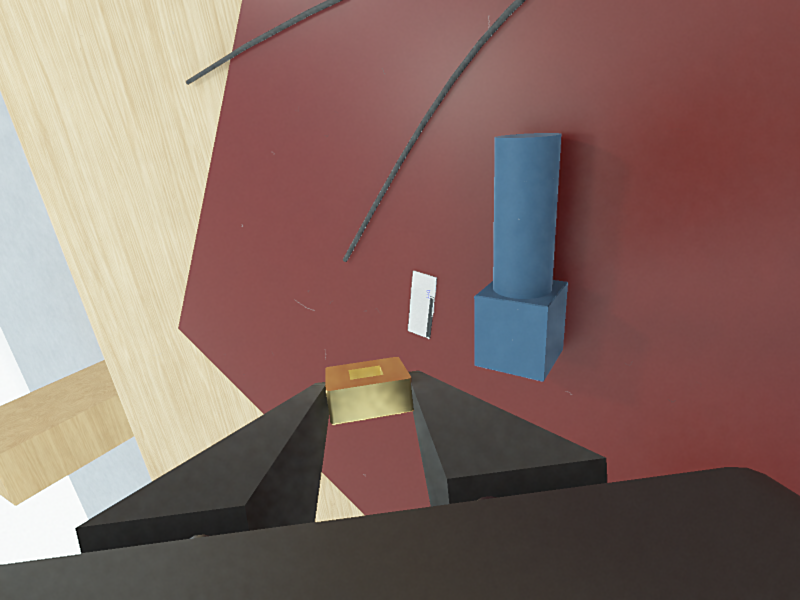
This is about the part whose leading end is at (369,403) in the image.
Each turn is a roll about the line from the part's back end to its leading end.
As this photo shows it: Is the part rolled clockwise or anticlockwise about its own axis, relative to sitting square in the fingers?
anticlockwise
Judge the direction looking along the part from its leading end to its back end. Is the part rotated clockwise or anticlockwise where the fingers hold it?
clockwise
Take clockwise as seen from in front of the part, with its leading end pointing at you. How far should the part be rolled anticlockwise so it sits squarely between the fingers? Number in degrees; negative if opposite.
6.0
